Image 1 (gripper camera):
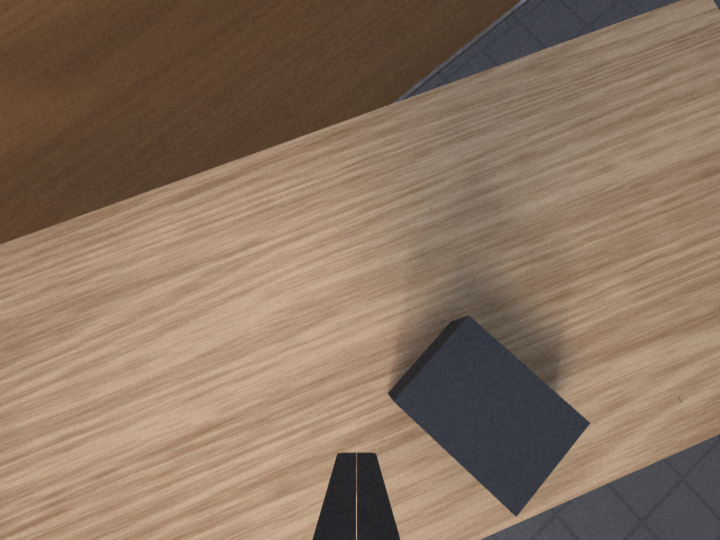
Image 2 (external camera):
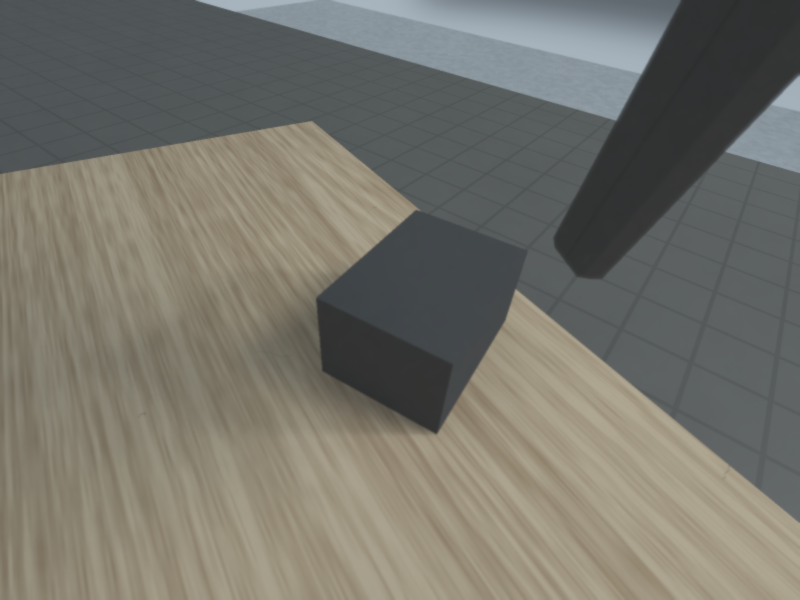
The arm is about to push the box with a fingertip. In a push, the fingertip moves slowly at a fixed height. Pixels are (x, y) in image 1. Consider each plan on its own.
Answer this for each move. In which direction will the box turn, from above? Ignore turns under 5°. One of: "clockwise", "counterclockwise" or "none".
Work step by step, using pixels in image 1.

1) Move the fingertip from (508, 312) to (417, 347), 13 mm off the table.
Center of mass: (479, 406)
Looking along the push, its line passes 37 mm right of the center of mass.
Pushing on the right turns it counterclockwise.
Answer: counterclockwise

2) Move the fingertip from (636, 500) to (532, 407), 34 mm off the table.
Center of mass: (479, 406)
Looking along the push, its line passes 15 mm right of the center of mass.
Pushing on the right turns it counterclockwise.
Answer: counterclockwise

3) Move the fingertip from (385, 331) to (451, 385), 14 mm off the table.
Center of mass: (479, 406)
The line of the push goes through the center of mass.
That leaves almost no lever to turn it.
Answer: none

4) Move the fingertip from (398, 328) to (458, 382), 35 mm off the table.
Center of mass: (479, 406)
The line of the push goes through the center of mass.
That leaves almost no lever to turn it.
Answer: none

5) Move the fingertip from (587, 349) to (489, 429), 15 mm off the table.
Center of mass: (479, 406)
Looking along the push, its line passes 13 mm left of the center of mass.
Pushing on the left turns it clockwise.
Answer: clockwise
